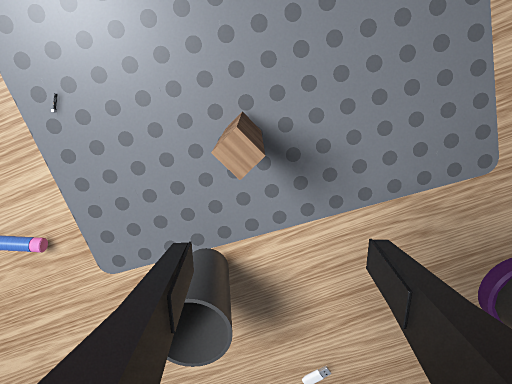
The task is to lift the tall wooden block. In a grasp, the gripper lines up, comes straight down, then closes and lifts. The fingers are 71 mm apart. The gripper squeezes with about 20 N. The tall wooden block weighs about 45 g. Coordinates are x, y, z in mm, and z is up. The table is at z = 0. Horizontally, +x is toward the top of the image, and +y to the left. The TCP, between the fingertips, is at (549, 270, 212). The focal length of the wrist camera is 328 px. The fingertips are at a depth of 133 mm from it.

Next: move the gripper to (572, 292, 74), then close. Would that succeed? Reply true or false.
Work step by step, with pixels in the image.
Open fingertips: (194, 142) and (284, 140)
Their height above the table: 74 mm
Way in: clear.
The fingers overlap it by 47 mm from their tips.
Width at the pads: 35 mm
Once gripped, the pads press on it head-on.
Weight: about 45 g
Center of mass: (241, 139), 1 mm horizontally from the middle of where it's gripped
The pads can hold that.
Answer: true
